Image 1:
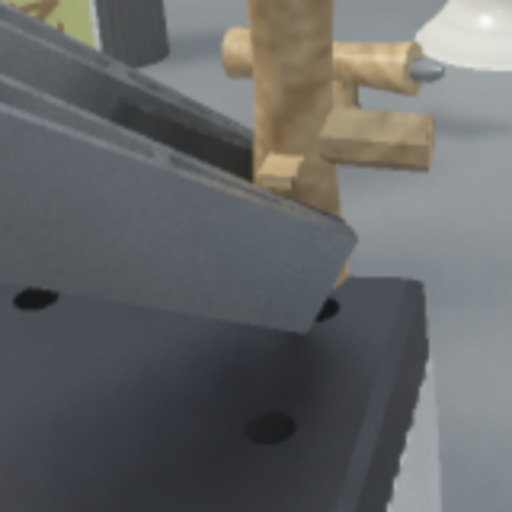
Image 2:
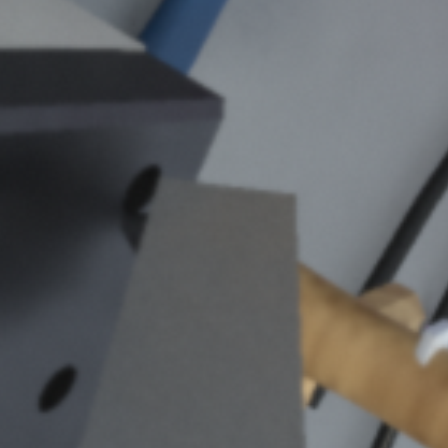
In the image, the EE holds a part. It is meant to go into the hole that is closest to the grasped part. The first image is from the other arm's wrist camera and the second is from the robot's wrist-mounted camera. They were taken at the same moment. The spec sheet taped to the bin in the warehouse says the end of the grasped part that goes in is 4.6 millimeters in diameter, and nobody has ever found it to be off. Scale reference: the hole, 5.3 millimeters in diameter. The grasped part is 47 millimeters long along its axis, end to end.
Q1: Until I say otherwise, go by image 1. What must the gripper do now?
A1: Tilt the part's back end 4.8° to the left, pivoting on its tip. Shift the part 2 mm to the right and 3 mm further from the camera. Then slide it straight in.
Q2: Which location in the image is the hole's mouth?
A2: (316, 308)
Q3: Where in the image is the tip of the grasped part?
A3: (300, 319)
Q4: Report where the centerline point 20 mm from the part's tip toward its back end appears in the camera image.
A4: (295, 152)
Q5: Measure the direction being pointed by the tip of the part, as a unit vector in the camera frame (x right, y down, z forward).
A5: [-0.01, 0.82, 0.57]
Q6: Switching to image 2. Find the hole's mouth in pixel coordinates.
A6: (142, 189)
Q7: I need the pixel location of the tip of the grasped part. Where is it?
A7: (127, 221)
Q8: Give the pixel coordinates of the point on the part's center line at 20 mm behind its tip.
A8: (314, 327)
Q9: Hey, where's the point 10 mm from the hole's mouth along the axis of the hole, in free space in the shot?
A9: (227, 245)
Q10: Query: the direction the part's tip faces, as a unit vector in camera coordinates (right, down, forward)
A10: [-0.81, -0.43, 0.40]
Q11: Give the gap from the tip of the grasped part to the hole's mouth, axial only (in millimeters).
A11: 0
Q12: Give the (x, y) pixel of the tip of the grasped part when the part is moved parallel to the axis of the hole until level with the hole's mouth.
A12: (123, 219)
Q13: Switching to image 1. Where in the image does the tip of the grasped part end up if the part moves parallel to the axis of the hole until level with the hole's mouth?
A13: (301, 323)
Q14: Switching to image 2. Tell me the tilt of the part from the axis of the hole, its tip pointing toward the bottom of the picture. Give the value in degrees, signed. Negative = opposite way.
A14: 3.7
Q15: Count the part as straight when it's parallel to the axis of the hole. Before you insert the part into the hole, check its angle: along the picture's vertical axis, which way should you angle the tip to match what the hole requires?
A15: Up
